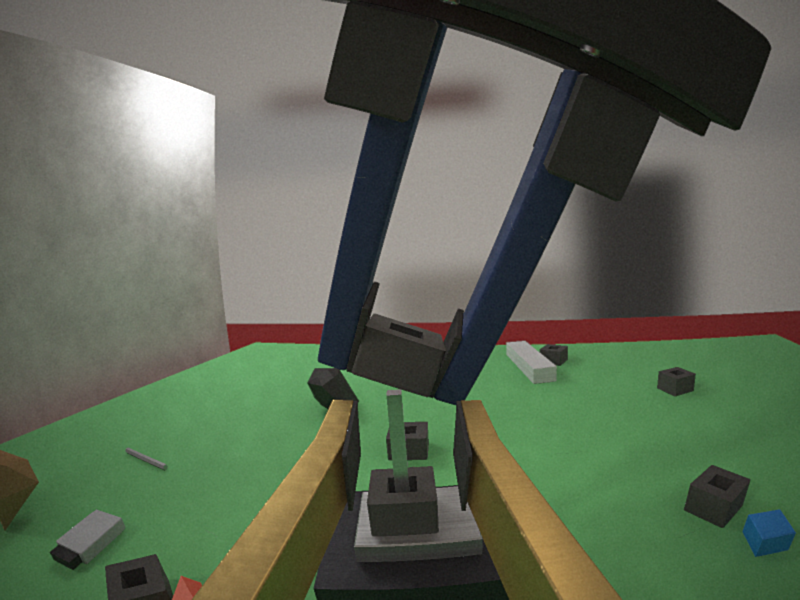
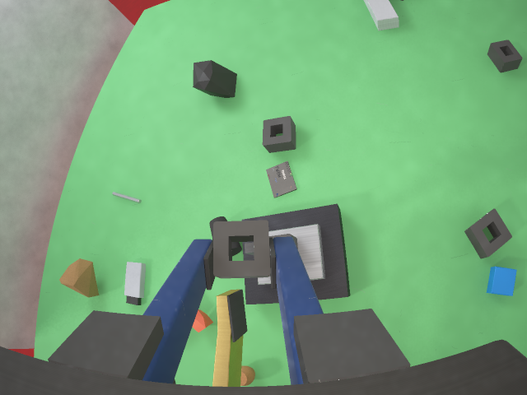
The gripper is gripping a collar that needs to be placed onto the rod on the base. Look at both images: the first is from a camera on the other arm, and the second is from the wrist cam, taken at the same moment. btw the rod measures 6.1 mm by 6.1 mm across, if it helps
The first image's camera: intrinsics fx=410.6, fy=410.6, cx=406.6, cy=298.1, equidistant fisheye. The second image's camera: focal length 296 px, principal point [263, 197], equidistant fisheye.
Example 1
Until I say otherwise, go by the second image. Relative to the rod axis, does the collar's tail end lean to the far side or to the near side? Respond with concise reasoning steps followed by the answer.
Leading end at [243, 252]
10 mm back along its center line: [242, 250]
If it were straight, that would be at [235, 251]
The difference has a component of 5.6 px to the near side
At about 1.61 px/mm, that's 5.6 / 1.61 = 3.5 mm
Its tail end leans asin(3.5 / 10) = 20° that way, so its leading end points to the far side
Final answer: near side
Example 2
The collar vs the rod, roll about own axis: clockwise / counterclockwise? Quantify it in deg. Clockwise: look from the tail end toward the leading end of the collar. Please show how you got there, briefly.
Across its leading end, its midline runs from [218, 253] to [268, 252]
Matched to the rod, that would run from [218, 254] to [268, 251]
So it's rolled about 2° clockwise
Final answer: 2° clockwise
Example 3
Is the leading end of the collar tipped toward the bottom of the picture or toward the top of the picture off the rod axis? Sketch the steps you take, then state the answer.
Leading end at [243, 252]
10 mm back along its center line: [242, 250]
If it were straight, that would be at [235, 251]
The difference has a component of 2.3 px toward the top of the picture
At about 1.8 px/mm, that's 2.3 / 1.8 = 1.3 mm
Its tail end leans asin(1.3 / 10) = 7° that way, so its leading end points toward the bottom of the picture
Final answer: down
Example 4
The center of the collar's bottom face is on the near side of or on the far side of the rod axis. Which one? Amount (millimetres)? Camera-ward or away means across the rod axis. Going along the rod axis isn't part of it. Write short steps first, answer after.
The second image: leading end at [243, 252], rod at [249, 247]
The first image: leading end at [392, 374], rod at [394, 392]
Let g be the gap along the axis, d the offset away from the second image's camera, and s the offset downward in the second image
s ≈ 4.0 mm
In the second image it looks 2.4 mm out along the axis: 0.43 g + 0.9 d - 0.02 s = 2.4
In the first image it looks 7.1 mm out along the axis: 0.94 g + 0.13 d - 0.32 s = 7.1
Solving: g = 9.1 mm, d = -1.6 mm
Final answer: 1.6 mm to the near side
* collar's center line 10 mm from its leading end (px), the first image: [400, 350]
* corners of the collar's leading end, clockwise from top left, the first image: [361, 353], [426, 374], [429, 398], [350, 373]
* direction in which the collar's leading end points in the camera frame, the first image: [-0.31, 0.94, 0.12]
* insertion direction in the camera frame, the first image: [0.07, 0.99, 0.13]
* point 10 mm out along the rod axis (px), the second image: [242, 245]
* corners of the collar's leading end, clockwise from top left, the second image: [218, 229], [267, 227], [269, 277], [218, 278]
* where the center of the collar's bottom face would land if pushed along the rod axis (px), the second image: [249, 254]
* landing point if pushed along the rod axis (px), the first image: [394, 396]
